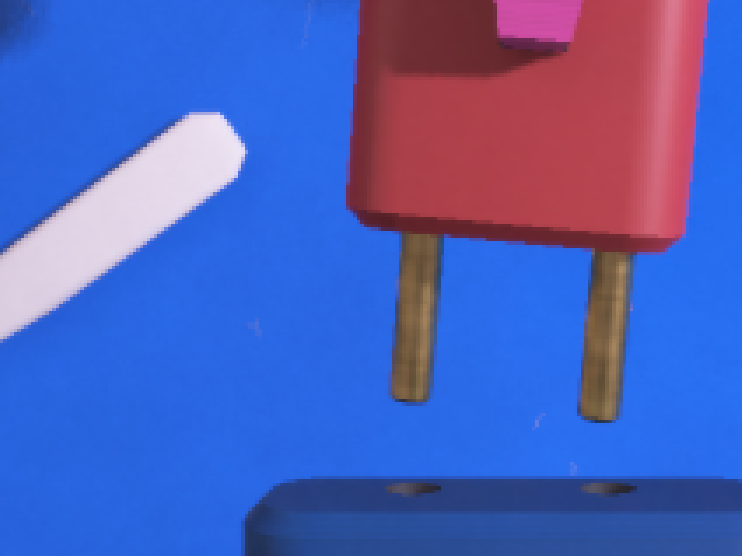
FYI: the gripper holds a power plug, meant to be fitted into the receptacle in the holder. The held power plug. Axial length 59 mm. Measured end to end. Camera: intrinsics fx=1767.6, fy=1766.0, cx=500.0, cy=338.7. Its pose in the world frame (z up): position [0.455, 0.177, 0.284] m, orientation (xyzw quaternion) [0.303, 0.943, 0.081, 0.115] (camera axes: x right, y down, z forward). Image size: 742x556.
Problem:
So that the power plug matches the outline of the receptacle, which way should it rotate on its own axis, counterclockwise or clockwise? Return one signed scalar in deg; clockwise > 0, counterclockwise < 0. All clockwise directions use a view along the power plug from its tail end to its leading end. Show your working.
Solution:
Across its leading end, its midline runs from x=389, y=398 to x=619, y=421
Matched to the receptacle, that would run from x=388, y=400 to x=619, y=419
So it's rolled about 6° clockwise
Final answer: -6
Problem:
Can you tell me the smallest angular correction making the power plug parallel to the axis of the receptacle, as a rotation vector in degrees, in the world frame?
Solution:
[0, -1, 5]
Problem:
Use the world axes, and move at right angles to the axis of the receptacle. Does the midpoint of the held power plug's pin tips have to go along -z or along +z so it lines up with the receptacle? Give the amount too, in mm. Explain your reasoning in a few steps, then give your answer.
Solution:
Move right ≈ 0.7 mm, along [-0.79, 0.59, -0.16]
Move to the far side ≈ -5.2 mm, along [0.19, -0.01, -0.98]
z: 0.7 × -0.16 + -5.2 × -0.98 = 5.0 mm
Final answer: +z, 5.0 mm
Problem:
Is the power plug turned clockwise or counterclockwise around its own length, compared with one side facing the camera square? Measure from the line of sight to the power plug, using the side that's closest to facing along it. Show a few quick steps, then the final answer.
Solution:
Across its leading end, its midline runs from x=389, y=398 to x=619, y=421
Square to the camera, that would run from x=388, y=400 to x=619, y=419
So it's rolled about 5° clockwise
Final answer: clockwise
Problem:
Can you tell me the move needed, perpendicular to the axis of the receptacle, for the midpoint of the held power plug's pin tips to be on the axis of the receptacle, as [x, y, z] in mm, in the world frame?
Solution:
[-1.5, 0.5, 5.0]
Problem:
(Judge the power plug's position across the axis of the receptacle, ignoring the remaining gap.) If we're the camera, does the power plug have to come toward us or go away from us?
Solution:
toward us
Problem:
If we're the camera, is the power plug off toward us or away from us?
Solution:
away from us
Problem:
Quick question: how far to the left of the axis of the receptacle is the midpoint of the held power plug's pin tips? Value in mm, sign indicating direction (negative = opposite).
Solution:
0.7
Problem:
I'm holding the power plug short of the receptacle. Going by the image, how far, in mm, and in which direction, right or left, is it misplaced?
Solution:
0.7 mm, left
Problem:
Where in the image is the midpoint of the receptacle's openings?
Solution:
x=510, y=488
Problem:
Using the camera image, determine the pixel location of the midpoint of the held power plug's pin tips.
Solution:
x=503, y=410
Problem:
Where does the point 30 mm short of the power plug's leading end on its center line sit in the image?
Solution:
x=529, y=109
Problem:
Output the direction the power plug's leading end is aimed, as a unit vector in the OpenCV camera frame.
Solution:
[-0.08, 0.99, 0.15]
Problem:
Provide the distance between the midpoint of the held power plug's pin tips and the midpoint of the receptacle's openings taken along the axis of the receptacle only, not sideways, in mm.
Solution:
6.9 mm
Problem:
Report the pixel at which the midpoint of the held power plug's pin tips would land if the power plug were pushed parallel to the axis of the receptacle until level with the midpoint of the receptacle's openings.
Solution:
x=503, y=477
